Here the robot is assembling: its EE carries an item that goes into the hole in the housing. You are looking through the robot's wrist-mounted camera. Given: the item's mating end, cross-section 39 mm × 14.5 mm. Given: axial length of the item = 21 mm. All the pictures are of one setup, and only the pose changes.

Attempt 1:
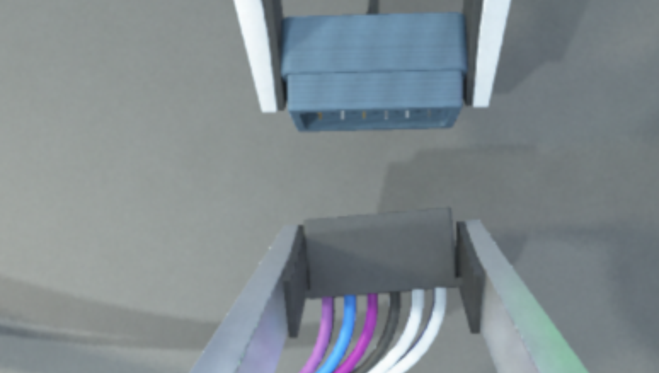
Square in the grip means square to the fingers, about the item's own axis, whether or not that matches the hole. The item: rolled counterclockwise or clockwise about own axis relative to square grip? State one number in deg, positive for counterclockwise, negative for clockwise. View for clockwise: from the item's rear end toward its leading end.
0
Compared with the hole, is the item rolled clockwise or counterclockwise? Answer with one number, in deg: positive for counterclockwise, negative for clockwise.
1
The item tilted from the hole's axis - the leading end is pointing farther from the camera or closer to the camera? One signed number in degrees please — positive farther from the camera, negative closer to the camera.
1
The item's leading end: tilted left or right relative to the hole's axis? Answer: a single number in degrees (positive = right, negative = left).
-3
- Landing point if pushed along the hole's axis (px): (375, 122)

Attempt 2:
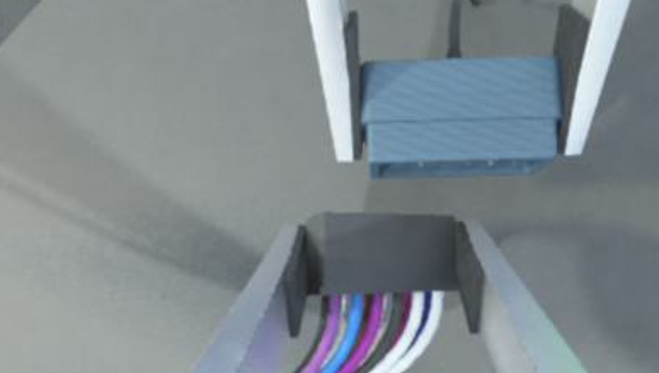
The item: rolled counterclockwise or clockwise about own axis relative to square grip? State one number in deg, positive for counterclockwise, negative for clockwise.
-24
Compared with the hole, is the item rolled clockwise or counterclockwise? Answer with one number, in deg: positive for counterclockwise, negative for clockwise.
-24
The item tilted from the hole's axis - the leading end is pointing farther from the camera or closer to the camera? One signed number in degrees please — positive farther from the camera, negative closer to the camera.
0
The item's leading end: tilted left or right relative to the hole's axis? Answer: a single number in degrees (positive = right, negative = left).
-1
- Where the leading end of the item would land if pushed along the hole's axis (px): (380, 179)

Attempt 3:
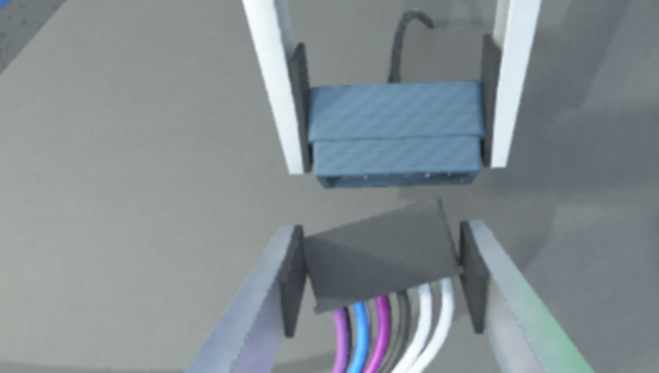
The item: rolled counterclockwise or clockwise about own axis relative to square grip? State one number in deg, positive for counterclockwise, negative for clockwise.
9
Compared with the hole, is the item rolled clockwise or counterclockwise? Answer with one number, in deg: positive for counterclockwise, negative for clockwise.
7
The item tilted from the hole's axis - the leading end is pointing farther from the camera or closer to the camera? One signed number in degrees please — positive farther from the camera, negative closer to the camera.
-3
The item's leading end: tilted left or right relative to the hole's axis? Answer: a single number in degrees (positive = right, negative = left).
-15
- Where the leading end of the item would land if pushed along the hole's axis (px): (369, 175)

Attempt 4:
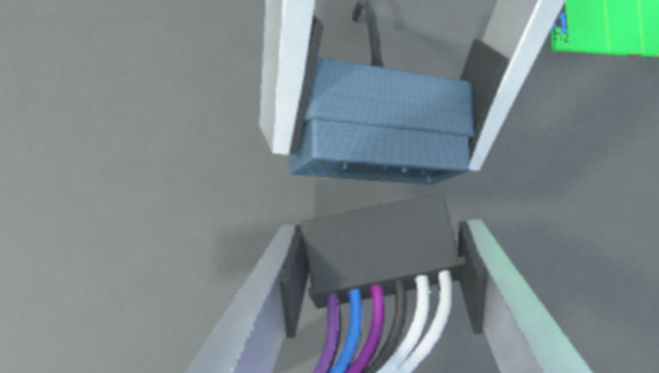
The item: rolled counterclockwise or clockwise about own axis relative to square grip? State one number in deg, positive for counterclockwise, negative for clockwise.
1
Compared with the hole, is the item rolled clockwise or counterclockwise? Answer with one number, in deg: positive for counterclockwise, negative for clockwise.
26
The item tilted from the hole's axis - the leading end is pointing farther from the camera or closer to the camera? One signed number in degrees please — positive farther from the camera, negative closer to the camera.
15
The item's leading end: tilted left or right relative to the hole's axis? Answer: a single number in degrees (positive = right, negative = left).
-10
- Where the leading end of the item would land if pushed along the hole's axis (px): (372, 177)

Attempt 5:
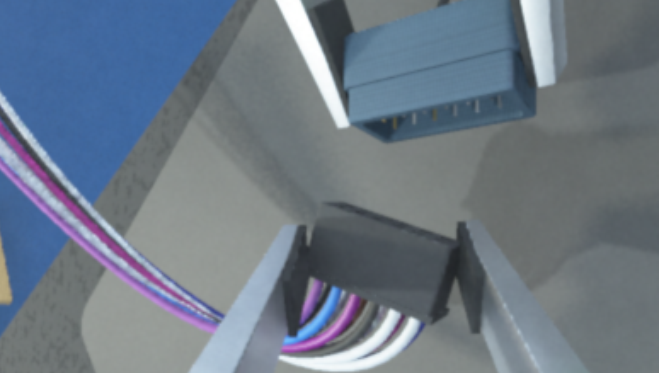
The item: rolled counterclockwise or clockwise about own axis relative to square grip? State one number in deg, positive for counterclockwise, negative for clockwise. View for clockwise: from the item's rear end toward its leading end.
25
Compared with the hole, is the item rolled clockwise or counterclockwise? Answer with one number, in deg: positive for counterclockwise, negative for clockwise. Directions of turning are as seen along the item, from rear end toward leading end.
-9
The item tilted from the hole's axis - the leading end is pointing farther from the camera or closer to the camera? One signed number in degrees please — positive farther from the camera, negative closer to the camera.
-19
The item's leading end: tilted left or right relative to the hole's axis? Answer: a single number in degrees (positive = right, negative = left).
16
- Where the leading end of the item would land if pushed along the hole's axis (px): (393, 130)

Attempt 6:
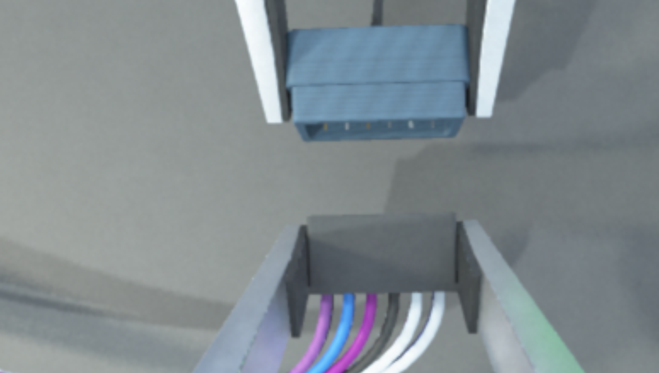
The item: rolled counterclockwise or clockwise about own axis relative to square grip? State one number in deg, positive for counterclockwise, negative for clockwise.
0
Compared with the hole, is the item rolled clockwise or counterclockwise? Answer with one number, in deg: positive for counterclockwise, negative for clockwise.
0
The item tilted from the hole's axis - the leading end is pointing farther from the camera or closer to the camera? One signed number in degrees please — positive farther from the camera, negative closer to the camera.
0
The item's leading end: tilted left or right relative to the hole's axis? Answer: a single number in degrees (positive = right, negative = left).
0
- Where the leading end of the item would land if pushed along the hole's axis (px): (379, 130)

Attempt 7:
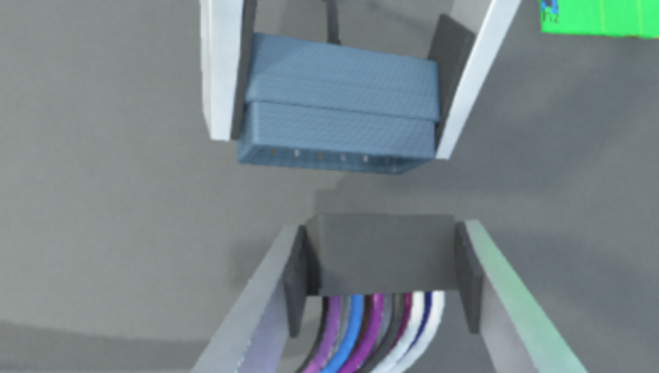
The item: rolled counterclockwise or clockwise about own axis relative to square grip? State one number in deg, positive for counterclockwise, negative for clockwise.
-23
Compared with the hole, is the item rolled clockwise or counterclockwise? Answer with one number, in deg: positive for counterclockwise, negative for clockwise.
2
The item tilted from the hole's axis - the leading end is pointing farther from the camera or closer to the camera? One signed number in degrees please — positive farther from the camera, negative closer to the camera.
-1
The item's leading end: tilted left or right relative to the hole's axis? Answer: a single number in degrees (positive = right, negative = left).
-1
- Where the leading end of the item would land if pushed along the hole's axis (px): (379, 174)

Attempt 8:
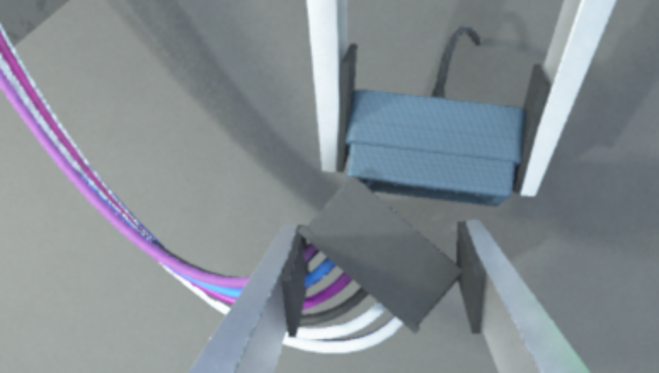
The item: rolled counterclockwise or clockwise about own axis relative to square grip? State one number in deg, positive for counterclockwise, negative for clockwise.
1
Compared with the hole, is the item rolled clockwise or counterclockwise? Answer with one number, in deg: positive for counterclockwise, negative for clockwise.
-1
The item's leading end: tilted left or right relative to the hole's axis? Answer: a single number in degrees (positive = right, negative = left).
34
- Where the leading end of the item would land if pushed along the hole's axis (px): (412, 185)
